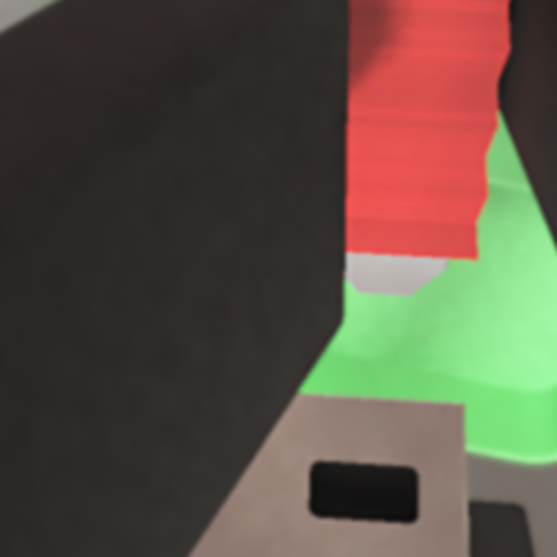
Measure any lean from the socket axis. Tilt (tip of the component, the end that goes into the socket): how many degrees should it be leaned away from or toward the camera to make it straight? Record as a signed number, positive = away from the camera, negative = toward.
6°
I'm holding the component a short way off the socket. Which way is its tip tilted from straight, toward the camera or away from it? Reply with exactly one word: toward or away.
toward
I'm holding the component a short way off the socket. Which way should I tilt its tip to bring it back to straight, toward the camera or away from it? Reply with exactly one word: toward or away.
away
